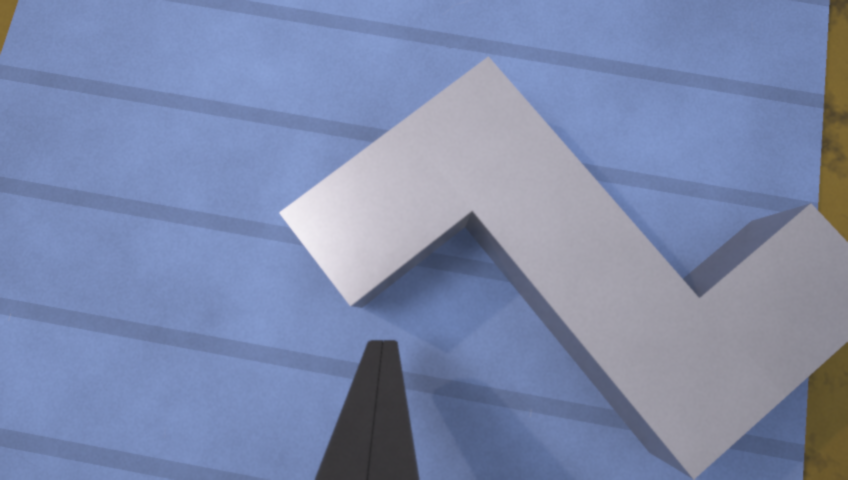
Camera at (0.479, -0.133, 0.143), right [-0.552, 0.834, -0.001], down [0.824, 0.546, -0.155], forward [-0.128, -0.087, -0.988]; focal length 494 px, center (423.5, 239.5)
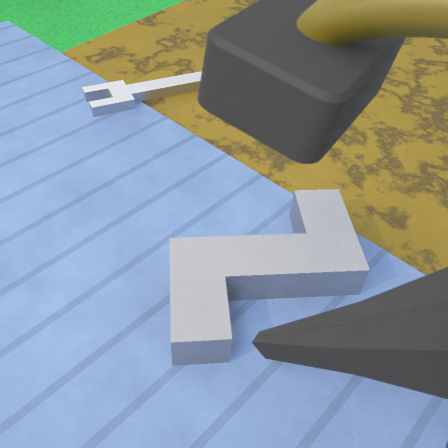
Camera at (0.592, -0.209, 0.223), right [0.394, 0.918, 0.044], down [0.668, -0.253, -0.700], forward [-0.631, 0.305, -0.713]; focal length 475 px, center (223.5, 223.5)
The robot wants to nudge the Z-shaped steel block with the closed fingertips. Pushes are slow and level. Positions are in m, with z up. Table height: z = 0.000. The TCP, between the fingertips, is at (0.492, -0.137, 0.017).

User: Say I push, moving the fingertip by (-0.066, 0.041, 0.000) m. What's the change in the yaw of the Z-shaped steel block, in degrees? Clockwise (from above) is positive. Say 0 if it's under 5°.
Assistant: 0

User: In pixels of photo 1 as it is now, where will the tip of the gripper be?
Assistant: (656, 225)
